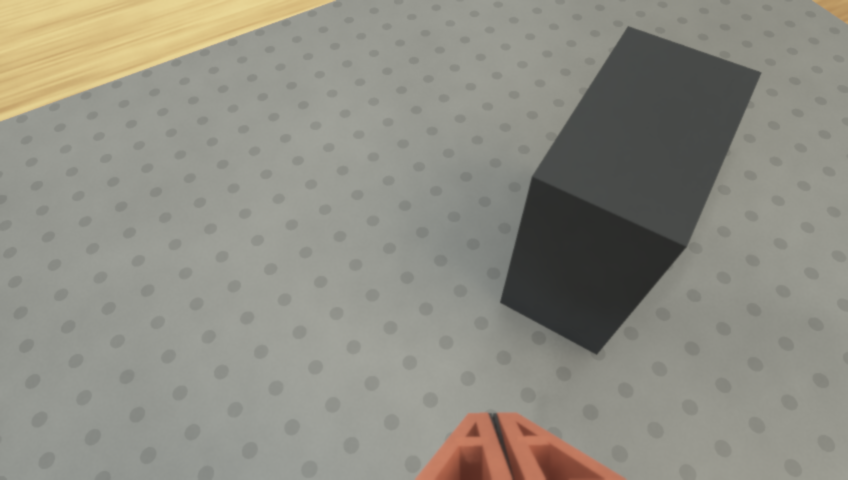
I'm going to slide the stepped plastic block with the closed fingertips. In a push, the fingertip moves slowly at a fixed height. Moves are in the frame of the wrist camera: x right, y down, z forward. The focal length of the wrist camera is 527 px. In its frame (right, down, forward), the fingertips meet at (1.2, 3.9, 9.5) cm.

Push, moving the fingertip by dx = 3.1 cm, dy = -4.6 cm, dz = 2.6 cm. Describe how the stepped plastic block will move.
It slides along with almost no turn.

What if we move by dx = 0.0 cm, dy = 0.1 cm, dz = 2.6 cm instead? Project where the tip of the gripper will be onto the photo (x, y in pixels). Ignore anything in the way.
(477, 415)

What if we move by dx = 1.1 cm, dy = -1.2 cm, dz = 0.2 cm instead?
(551, 388)

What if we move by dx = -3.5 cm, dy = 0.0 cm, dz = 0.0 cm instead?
(298, 459)
